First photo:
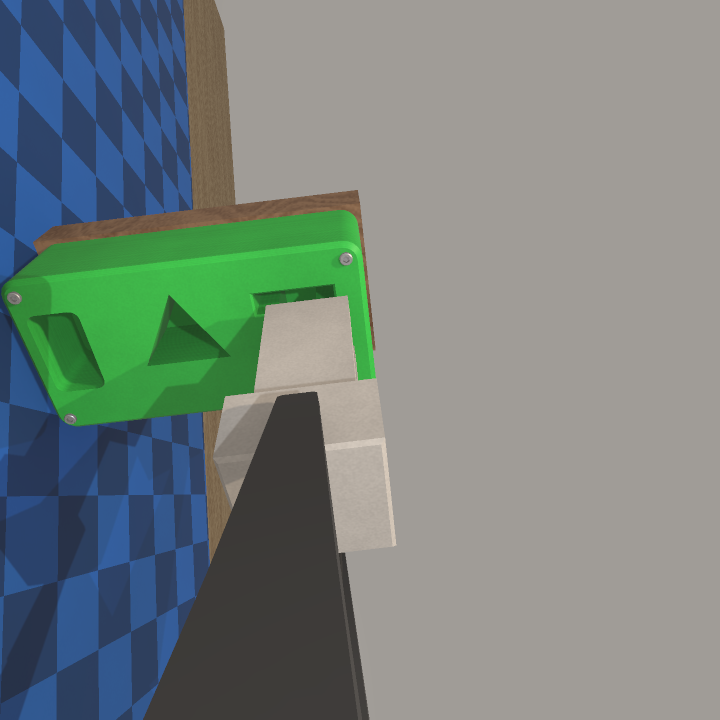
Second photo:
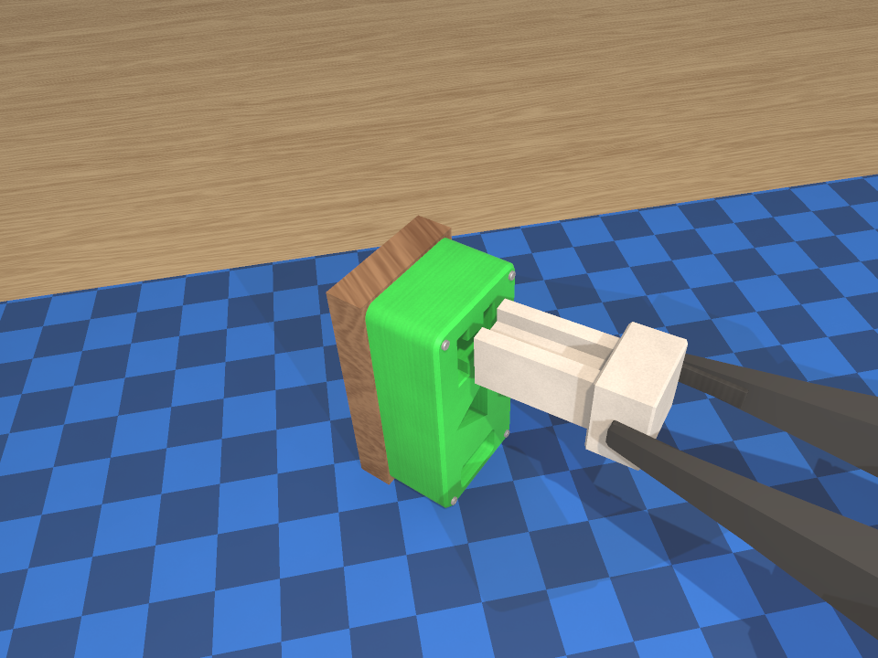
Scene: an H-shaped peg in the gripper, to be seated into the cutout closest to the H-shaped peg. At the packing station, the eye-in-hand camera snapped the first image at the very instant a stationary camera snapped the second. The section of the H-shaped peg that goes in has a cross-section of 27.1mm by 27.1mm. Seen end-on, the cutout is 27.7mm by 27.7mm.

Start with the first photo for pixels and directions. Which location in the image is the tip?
(312, 334)

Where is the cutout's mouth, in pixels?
(298, 326)

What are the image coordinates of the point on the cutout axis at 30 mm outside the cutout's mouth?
(294, 372)

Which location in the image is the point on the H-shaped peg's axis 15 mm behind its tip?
(312, 360)

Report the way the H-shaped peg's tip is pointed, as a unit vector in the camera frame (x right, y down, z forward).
[-0.06, -0.58, 0.81]

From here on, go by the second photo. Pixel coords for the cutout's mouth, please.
(476, 344)

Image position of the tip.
(489, 341)

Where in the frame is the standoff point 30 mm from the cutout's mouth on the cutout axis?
(537, 372)

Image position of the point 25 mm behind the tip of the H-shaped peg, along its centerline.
(543, 361)

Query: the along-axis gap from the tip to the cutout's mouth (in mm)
6.4

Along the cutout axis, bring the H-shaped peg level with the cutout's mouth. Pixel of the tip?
(477, 335)

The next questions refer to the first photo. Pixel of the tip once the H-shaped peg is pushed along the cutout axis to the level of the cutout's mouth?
(313, 326)

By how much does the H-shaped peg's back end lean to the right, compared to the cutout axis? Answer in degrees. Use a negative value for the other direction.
1

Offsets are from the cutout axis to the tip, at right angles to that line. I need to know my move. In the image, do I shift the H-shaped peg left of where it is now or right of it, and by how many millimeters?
Left of it, 5.0 mm

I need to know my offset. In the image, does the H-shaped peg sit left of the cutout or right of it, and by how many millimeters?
Right of it, 5.0 mm

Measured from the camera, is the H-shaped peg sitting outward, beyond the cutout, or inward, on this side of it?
Inward

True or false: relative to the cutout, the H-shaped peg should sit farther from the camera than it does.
True

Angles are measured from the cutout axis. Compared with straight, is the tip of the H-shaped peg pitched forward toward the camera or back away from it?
The tip is pitched forward toward the camera.

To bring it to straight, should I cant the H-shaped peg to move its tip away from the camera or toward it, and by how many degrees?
Tip away from the camera, 4°

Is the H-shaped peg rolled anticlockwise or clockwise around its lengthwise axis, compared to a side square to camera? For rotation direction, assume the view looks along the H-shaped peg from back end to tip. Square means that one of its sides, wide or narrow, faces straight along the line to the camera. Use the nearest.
anticlockwise

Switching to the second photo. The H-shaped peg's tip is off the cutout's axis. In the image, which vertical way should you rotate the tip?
Up

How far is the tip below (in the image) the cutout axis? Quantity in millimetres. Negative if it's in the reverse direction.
-3.6

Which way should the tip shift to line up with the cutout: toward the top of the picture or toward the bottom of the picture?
down
